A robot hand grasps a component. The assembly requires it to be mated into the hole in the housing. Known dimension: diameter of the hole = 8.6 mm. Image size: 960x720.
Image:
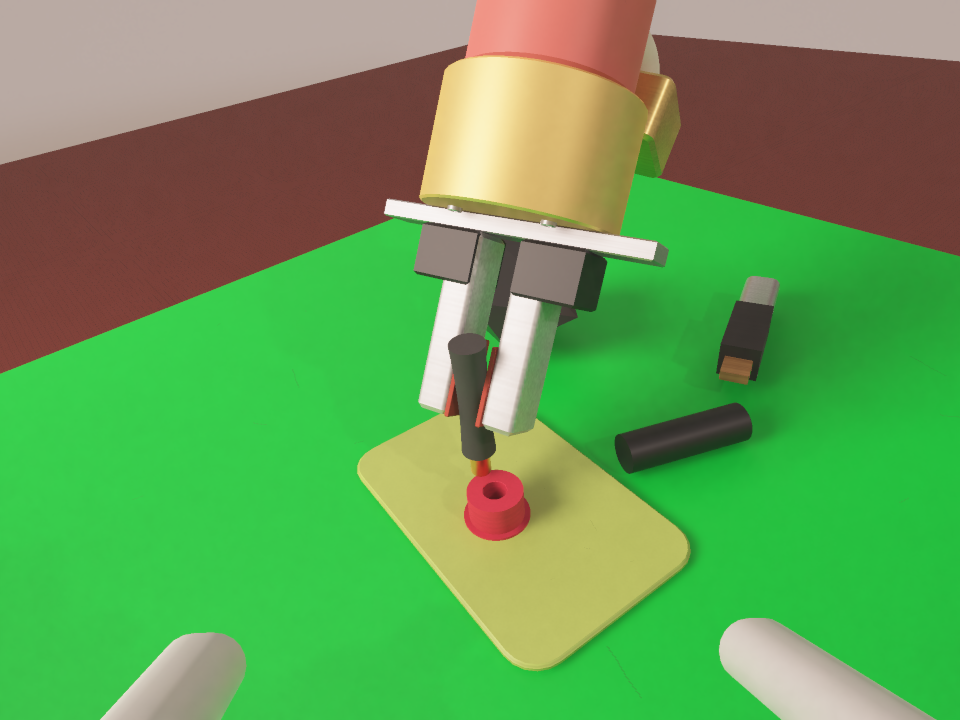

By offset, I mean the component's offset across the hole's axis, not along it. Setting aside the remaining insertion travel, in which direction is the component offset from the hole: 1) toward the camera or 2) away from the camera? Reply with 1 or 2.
2
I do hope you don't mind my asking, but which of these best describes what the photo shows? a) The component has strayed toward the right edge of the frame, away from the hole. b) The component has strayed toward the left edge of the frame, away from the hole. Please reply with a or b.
b
